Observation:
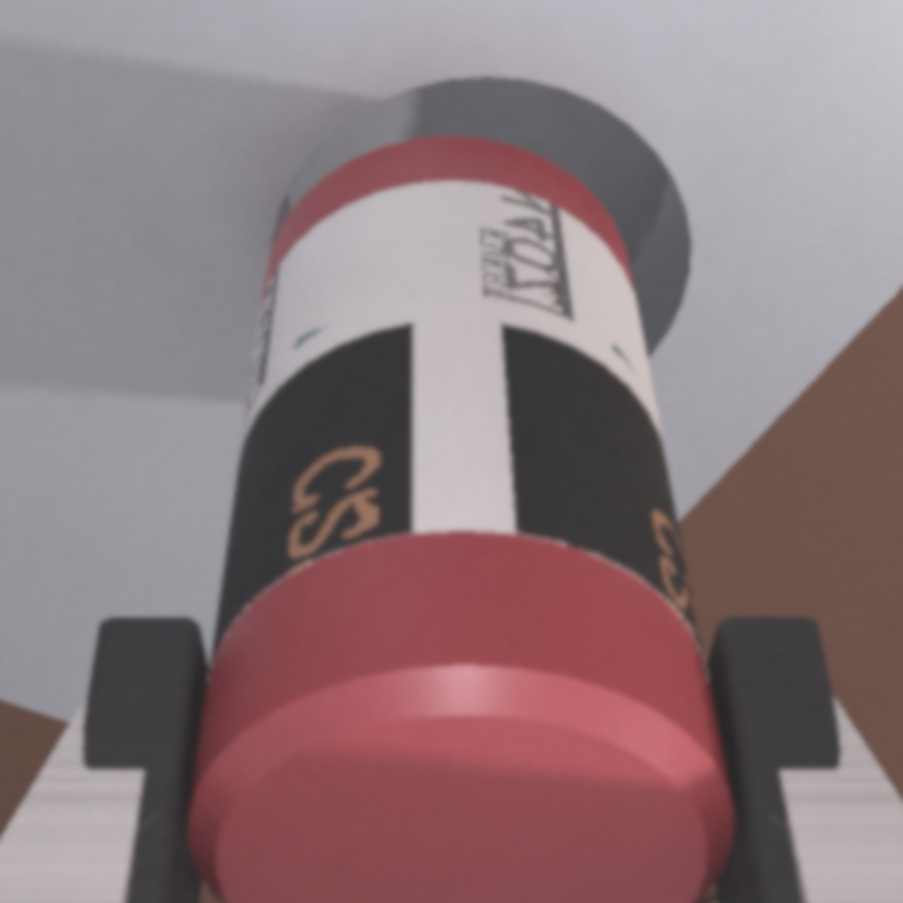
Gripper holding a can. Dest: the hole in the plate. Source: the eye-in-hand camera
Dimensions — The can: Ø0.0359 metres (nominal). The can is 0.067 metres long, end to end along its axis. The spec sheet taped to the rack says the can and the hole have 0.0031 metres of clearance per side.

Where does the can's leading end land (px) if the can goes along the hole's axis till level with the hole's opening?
[446, 276]
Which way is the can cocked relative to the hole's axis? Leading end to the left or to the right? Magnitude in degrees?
0 deg
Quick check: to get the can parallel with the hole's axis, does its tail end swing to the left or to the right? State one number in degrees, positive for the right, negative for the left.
0
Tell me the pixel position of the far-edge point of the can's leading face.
[453, 414]
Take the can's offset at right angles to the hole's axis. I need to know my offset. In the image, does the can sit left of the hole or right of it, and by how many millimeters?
Left of it, 3 mm
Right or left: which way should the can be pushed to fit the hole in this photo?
It should be pushed to the right.
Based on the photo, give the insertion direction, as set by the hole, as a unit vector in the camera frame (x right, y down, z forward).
[0.00, -0.67, 0.75]
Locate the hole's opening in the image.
[480, 271]
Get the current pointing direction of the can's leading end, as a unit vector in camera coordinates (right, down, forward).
[0.00, -0.67, 0.75]
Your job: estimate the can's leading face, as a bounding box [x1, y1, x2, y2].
[286, 146, 607, 413]
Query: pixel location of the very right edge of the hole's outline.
[690, 262]
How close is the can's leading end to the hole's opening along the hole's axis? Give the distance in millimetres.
2 mm
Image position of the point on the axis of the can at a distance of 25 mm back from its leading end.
[451, 452]
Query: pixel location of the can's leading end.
[447, 289]
